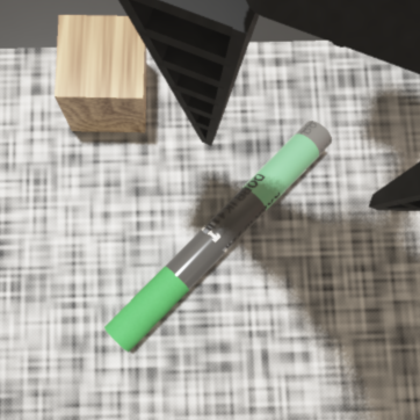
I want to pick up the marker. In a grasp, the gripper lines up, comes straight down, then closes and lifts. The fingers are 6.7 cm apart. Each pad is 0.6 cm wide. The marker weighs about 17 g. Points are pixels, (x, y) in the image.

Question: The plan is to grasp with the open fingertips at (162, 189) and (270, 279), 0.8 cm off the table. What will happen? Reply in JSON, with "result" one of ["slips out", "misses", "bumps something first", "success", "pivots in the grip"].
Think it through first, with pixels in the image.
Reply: Way in: clear.
The fingers overlap it by 0.8 cm from their tips.
Width at the pads: 1.5 cm
Once gripped, the pads press on it about 5° from head-on.
Weight: about 17 g
Center of mass: (220, 233), 0.1 cm horizontally from the middle of where it's gripped
The pads can hold that.
Answer: {"result": "success"}
